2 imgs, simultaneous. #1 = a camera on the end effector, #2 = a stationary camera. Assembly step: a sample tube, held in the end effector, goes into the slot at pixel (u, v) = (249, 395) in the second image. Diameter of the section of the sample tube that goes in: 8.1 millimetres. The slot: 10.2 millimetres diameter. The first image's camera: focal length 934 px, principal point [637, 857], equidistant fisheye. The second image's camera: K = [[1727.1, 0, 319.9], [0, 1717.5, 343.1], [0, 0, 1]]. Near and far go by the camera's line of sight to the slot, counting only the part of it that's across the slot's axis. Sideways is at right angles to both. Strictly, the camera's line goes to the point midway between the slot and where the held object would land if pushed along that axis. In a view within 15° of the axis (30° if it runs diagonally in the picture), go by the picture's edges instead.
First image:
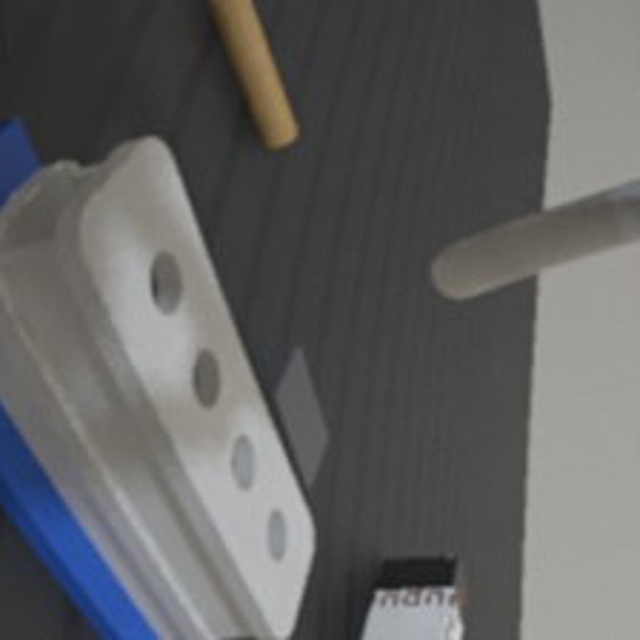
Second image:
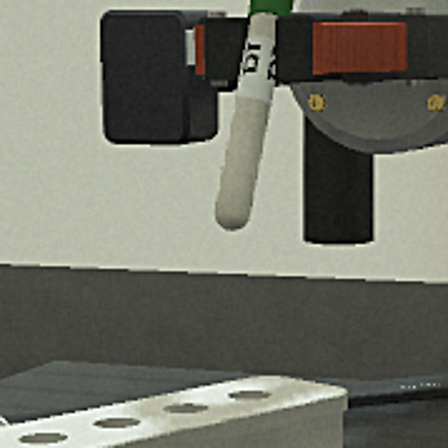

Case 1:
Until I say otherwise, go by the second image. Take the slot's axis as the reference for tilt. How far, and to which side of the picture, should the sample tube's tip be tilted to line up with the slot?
11° to the right

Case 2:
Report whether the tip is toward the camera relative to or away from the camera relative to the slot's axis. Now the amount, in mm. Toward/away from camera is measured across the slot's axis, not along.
7.8 mm toward

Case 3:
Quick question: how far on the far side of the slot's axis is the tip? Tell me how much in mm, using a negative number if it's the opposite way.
-7.8

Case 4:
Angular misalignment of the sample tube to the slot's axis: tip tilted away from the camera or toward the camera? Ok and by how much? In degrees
24° toward

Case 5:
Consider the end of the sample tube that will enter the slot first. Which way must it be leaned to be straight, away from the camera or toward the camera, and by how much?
Away from the camera, 24°

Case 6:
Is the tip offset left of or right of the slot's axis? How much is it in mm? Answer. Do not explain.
3.9 mm left

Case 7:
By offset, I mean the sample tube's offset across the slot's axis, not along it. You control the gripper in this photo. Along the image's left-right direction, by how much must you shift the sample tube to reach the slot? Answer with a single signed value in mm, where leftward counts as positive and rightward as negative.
-3.9 mm
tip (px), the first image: [438, 279]
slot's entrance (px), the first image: [166, 283]
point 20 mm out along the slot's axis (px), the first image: [291, 260]
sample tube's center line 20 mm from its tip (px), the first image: [558, 235]
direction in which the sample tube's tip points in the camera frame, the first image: [-0.89, 0.00, 0.45]
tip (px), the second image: [229, 229]
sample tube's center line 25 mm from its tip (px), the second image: [248, 125]
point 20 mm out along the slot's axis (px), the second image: [248, 309]
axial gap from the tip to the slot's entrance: 39.3 mm
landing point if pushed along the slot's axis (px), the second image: [232, 402]
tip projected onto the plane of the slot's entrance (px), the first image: [190, 313]
